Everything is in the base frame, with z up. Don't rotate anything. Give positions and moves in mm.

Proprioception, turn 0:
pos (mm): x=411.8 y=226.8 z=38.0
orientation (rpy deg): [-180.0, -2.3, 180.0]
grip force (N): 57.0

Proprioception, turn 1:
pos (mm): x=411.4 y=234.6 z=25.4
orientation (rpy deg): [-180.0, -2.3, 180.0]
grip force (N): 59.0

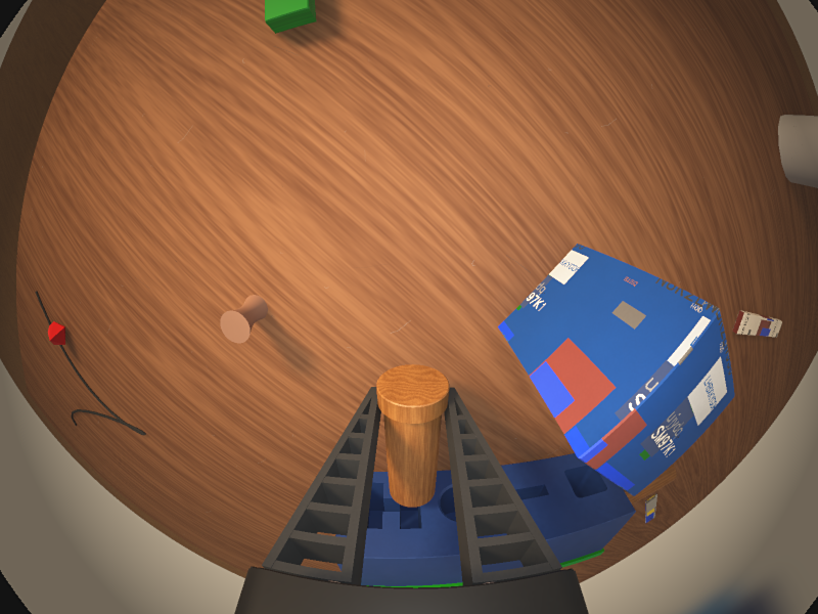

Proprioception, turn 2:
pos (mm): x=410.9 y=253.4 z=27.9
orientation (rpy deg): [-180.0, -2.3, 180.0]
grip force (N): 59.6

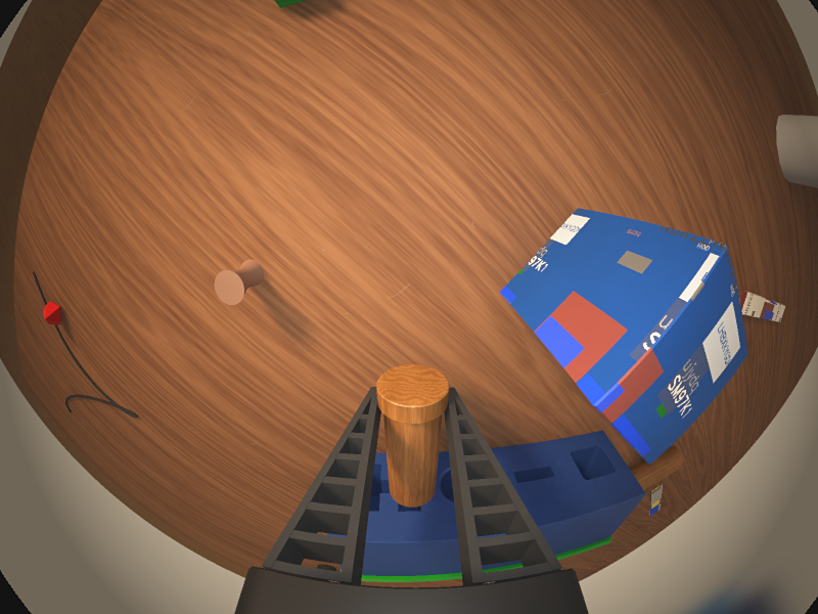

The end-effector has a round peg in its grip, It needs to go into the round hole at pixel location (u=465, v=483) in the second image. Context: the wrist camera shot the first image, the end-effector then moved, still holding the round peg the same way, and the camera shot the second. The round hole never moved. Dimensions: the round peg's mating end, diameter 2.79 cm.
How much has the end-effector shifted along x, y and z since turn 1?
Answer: x=-0.5 y=18.8 z=2.5
